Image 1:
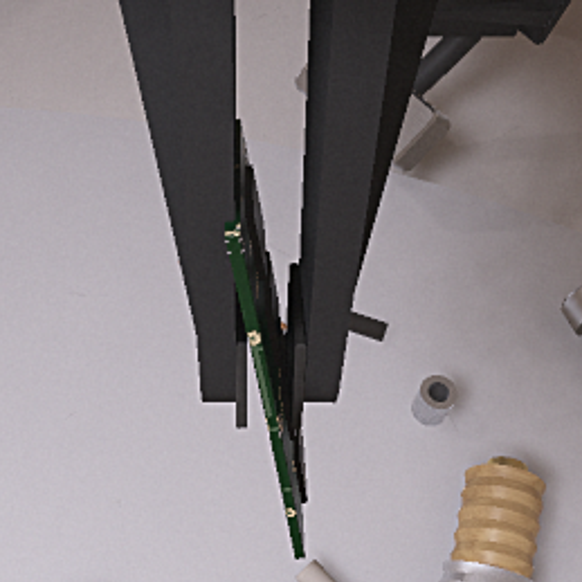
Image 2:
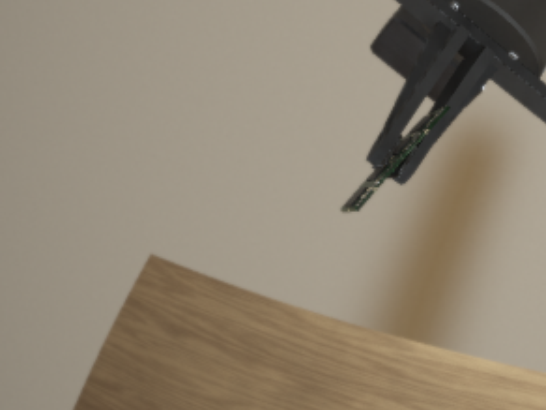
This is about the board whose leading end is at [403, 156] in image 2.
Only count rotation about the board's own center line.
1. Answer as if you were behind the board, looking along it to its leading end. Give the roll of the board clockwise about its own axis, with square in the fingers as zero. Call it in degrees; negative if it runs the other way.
-10
